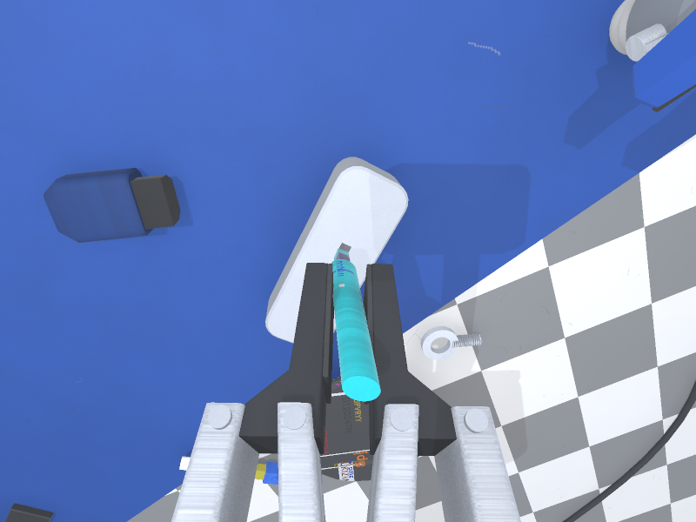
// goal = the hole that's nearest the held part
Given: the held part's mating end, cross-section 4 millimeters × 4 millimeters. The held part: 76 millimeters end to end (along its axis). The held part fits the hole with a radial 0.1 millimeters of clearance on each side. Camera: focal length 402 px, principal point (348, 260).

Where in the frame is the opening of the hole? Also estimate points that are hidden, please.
(344, 249)
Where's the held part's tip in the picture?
(341, 255)
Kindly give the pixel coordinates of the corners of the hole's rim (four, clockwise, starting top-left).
(341, 242), (351, 246), (346, 256), (336, 251)
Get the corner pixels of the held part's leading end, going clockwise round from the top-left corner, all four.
(337, 248), (348, 252), (344, 261), (333, 258)
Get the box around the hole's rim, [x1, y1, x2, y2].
[336, 242, 351, 256]
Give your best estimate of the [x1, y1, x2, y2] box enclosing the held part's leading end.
[333, 248, 348, 261]
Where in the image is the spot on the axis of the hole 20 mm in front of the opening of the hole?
(349, 272)
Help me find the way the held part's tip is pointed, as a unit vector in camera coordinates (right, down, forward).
[-0.07, -0.34, 0.94]
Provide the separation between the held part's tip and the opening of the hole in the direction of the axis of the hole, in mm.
10.6 mm
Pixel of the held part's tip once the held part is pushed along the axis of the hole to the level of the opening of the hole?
(338, 243)
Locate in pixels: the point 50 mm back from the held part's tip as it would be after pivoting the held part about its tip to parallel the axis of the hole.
(357, 338)
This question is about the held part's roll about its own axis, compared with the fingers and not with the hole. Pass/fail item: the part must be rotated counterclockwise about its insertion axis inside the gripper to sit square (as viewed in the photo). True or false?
True
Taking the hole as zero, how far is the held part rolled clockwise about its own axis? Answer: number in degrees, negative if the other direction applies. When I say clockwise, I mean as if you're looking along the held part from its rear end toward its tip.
-5
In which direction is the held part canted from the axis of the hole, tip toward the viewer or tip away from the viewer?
away
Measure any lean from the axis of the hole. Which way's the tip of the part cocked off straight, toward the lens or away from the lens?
Away
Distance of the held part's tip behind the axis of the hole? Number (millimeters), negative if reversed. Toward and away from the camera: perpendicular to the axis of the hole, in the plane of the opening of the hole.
-2.8
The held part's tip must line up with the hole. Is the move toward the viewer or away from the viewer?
away
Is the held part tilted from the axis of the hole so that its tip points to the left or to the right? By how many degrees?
right, 1°
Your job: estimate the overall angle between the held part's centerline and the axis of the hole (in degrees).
6°
